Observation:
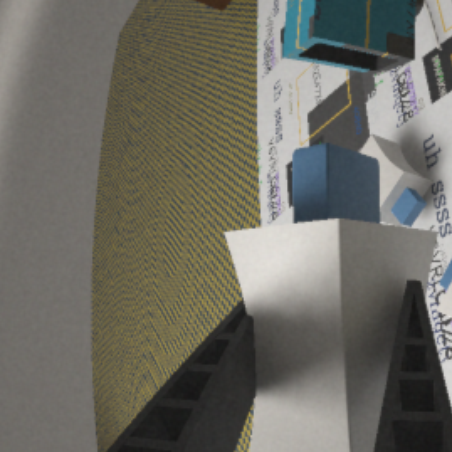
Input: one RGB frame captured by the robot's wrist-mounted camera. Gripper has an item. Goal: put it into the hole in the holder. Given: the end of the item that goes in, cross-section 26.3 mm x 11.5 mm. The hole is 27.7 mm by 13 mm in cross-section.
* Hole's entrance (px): (348, 57)
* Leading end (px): (338, 154)
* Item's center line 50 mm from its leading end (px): (343, 339)
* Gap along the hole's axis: 30.1 mm
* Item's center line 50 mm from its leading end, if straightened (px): (339, 338)
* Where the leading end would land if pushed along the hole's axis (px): (341, 50)

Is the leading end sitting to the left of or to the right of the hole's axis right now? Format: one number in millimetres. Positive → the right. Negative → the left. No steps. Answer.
-2.2

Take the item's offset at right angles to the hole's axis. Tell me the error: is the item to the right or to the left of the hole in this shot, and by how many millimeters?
To the left, 2.2 millimeters

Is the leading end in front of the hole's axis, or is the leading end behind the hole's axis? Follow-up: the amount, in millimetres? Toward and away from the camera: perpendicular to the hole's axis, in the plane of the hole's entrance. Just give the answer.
In front, 6.3 mm

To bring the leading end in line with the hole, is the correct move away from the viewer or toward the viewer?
Away

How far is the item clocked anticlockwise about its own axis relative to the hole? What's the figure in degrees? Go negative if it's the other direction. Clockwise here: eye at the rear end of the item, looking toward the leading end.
-26.4

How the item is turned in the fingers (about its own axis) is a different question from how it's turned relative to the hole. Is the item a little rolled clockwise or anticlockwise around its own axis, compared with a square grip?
Anticlockwise

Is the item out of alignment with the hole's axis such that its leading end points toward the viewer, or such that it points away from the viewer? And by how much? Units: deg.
Away, 2.3°

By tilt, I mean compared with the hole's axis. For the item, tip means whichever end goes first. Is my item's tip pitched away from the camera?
Yes.

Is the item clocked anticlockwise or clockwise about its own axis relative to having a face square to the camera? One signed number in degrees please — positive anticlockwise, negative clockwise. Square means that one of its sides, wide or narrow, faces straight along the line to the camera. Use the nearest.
33.8
